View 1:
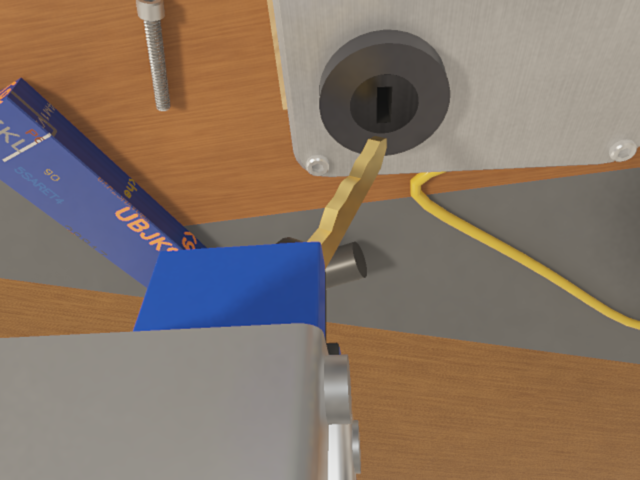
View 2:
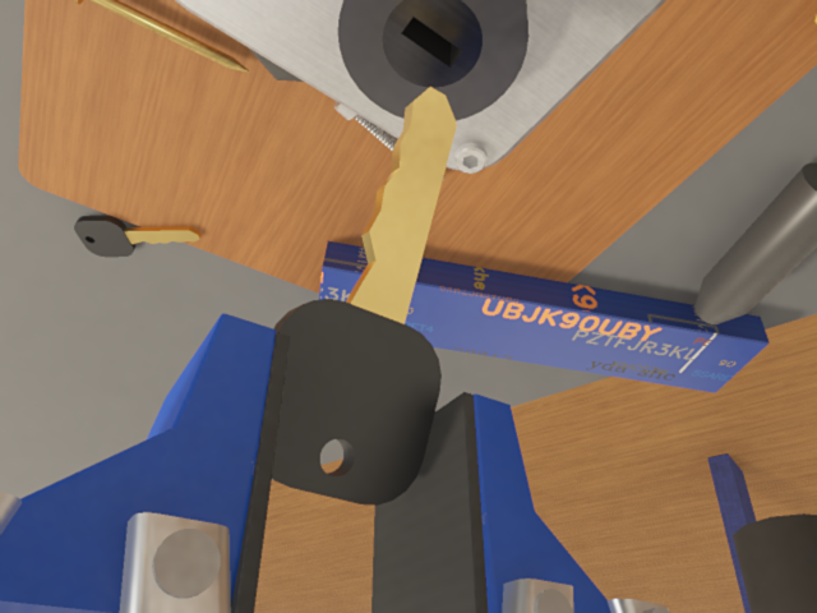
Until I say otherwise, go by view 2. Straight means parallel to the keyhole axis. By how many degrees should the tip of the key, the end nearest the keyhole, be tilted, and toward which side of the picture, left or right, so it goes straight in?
10° to the left
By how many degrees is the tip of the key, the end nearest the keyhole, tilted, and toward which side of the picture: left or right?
10° to the right
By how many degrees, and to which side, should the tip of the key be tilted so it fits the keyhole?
10° to the left
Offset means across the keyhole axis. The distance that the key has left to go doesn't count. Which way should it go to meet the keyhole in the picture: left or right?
Left
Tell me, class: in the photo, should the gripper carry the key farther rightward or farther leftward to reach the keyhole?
It should carry it farther leftward.
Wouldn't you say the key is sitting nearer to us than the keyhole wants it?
No
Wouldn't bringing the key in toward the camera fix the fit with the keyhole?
Yes
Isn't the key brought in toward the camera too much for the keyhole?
No
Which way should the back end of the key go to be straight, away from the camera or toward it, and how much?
Toward the camera, 24 degrees.
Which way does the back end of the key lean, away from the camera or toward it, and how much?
Away from the camera, 24 degrees.
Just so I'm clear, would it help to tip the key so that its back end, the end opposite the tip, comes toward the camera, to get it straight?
Yes
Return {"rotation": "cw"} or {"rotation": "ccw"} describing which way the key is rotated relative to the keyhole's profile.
{"rotation": "ccw"}
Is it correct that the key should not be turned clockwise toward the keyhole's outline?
No
